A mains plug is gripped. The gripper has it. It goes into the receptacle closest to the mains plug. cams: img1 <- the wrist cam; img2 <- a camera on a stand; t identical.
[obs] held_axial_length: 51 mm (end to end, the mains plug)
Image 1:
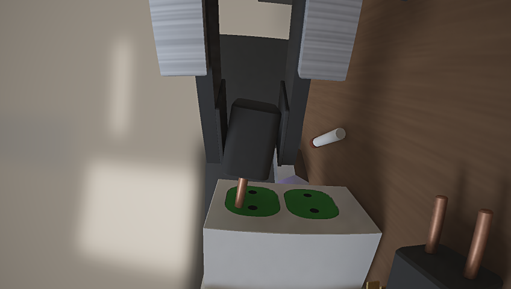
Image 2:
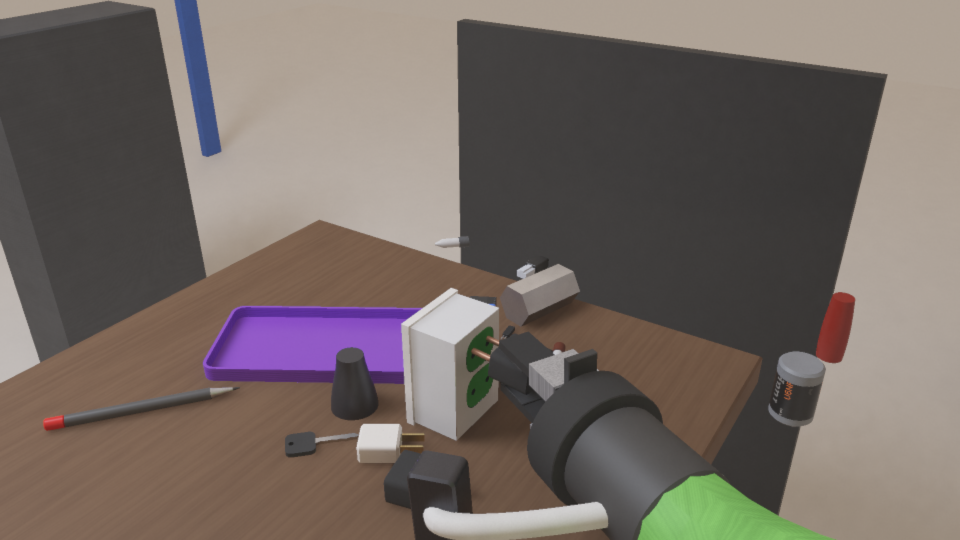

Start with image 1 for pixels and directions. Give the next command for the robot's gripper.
Tilt the mains plug's back end 5.7° left, pivoting on its tip. Move the mains plug 7.1 mm right and 3.7 mm away from the camera. Then push it straight in.
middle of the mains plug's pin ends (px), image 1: x=239, y=198
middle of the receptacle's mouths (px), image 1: x=252, y=199
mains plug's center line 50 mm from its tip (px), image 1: x=256, y=105
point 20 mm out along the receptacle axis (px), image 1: x=255, y=165
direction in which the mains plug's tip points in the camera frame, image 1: [-0.18, 0.95, 0.25]
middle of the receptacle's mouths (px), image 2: x=480, y=349
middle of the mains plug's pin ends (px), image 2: x=479, y=344
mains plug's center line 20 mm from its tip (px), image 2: x=503, y=355
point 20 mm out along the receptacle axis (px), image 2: x=503, y=357
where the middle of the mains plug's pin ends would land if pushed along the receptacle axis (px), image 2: x=477, y=343
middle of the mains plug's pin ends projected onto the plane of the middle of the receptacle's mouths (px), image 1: x=239, y=201

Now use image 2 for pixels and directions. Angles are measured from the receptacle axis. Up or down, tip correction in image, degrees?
Down 4.5°

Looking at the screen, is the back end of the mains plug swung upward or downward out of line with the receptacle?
downward
